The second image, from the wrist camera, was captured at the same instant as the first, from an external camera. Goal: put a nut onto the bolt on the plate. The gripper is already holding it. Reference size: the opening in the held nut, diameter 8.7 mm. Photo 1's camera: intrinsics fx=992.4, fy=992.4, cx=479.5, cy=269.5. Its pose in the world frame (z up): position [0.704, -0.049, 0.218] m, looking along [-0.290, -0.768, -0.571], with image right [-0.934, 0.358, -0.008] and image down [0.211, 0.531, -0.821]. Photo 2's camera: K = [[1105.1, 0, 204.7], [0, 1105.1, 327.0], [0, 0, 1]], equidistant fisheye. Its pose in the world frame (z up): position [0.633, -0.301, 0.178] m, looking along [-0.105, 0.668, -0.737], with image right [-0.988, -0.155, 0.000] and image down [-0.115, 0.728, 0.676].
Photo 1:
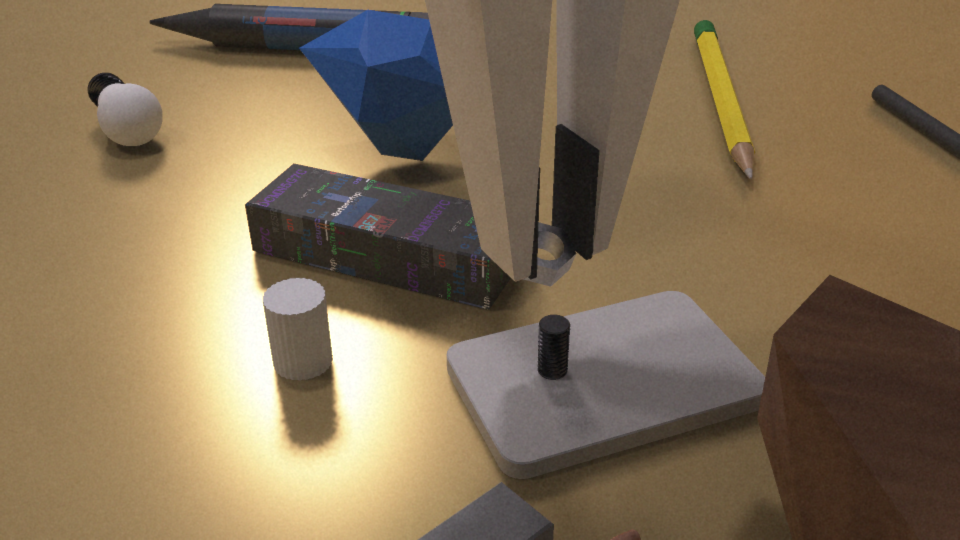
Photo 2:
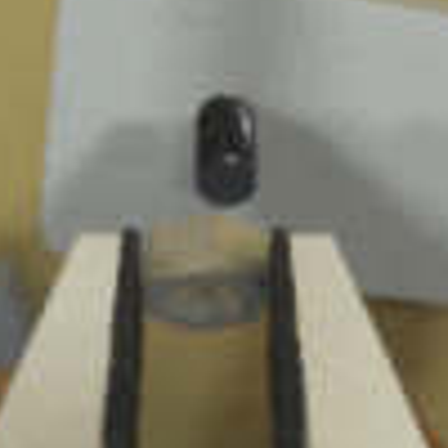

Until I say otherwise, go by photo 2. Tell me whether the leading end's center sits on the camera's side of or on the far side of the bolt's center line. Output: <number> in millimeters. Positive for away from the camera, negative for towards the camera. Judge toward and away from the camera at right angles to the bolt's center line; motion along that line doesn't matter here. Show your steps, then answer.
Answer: Photo 2: leading end at [204, 246], bolt at [226, 183]
Photo 1: leading end at [539, 262], bolt at [554, 323]
Let g be the gap along the axis, d the offset away from photo 2's camera, and s the offset to the right in photo 2
s ≈ -2.6 mm
In photo 2 it looks 6.8 mm out along the axis: 0.57 g + 0.82 d + 0.01 s = 6.8
In photo 1 it looks 14.3 mm out along the axis: 0.79 g - 0.5 d + 0.36 s = 14.3
Solving: g = 17.1 mm, d = -3.5 mm
Final answer: -3.5
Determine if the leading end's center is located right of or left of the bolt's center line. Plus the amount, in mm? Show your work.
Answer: Leading end at [204, 246], bolt at [226, 183]
Gap along the axis ≈ 17.1 mm
Pushed straight on, it lands at [204, 159]
Its miss has a component of 21.6 px left
Scale that way ≈ 8.23 px/mm
Offset = 21.6 / 8.23 = 2.6 mm
Final answer: left, 2.6 mm
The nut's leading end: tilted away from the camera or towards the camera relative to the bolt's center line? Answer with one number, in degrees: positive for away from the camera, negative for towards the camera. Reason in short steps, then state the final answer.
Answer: Leading end at [204, 246]
10 mm back along its center line: [205, 329]
If it were straight, that would be at [204, 308]
The difference has a component of 26.5 px away from the camera
At about 7.22 px/mm, that's 26.5 / 7.22 = 3.7 mm
Its back end leans asin(3.7 / 10) = 22° that way, so its leading end points towards the camera
Final answer: -22
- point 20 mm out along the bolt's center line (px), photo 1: [557, 256]
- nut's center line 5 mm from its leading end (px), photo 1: [544, 250]
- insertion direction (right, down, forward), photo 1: [0.01, 0.82, 0.57]
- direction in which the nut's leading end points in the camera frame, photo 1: [-0.18, 0.59, 0.79]
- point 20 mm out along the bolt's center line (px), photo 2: [229, 289]
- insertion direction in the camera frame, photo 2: [0.00, -0.68, 0.74]
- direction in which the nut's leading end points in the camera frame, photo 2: [-0.01, -0.90, 0.44]
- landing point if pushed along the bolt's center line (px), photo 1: [537, 319]
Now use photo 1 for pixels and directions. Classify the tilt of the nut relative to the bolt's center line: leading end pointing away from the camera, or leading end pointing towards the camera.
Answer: away
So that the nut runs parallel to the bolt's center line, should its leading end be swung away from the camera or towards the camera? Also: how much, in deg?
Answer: towards, 18°
